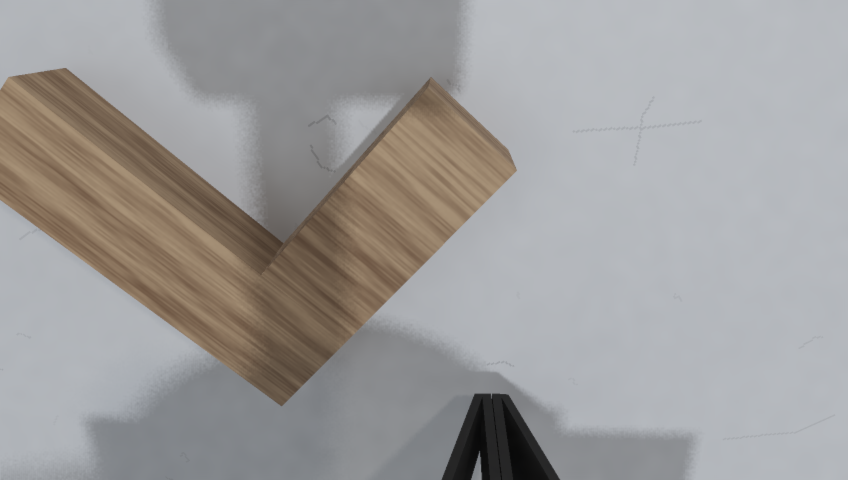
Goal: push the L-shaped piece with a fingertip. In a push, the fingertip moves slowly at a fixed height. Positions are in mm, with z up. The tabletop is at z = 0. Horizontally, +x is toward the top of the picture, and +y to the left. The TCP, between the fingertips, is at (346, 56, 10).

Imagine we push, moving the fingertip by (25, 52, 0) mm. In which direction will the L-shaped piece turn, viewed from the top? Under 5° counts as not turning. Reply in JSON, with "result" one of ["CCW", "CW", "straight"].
{"result": "CW"}

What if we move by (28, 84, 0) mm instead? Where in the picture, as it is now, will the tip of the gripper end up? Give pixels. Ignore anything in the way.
(58, 290)

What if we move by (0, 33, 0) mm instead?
(327, 417)
